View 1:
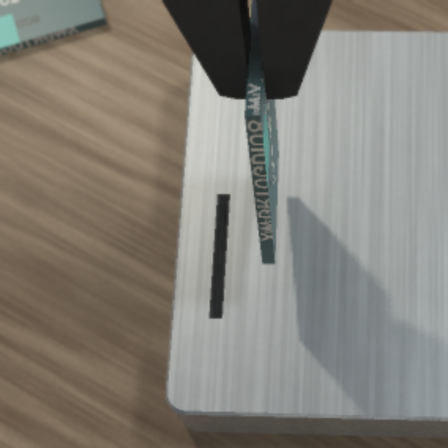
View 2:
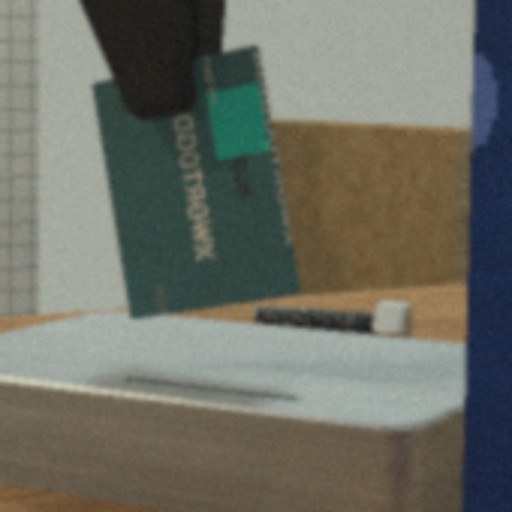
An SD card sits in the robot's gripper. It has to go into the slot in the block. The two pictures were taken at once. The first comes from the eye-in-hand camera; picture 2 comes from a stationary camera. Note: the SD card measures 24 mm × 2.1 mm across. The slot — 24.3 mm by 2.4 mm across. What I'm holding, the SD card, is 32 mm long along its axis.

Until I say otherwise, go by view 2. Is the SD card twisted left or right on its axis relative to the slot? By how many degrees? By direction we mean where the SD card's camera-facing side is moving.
1.7° right

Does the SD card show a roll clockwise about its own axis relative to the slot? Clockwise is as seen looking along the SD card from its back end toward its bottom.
No

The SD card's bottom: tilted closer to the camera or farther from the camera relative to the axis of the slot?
Closer

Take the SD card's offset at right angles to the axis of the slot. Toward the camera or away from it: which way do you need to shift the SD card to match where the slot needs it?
Toward

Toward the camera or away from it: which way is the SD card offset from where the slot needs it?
Away

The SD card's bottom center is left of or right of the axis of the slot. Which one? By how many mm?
0.3 mm right

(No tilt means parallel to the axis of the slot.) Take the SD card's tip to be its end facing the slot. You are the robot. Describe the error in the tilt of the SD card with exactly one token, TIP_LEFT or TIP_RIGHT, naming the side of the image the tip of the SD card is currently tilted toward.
TIP_RIGHT

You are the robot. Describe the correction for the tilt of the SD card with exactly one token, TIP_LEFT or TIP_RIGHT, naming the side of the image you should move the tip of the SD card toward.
TIP_LEFT
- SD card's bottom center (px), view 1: [271, 207]
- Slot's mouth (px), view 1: [219, 254]
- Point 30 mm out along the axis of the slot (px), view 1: [189, 164]
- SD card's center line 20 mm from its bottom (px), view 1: [262, 117]
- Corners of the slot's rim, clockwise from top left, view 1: [217, 193], [230, 193], [222, 318], [208, 318]
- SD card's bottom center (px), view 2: [213, 307]
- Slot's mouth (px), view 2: [210, 388]
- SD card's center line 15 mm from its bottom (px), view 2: [194, 193]
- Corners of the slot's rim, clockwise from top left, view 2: [121, 379], [131, 377], [304, 397], [295, 401]
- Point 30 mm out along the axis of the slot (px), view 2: [213, 146]
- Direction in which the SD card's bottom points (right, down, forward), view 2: [0.16, 0.99, -0.03]
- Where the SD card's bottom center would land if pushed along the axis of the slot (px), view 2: [213, 372]
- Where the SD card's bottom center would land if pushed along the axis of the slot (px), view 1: [275, 230]
